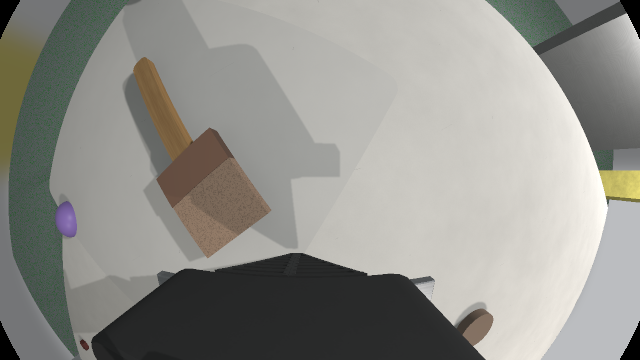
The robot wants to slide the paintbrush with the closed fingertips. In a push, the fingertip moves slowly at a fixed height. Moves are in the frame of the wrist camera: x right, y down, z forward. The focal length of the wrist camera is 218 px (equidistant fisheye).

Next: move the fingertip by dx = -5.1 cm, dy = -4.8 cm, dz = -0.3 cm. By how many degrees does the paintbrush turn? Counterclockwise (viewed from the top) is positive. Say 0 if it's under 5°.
0

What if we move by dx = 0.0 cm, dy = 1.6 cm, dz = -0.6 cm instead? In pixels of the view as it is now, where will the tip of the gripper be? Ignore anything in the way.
(296, 280)
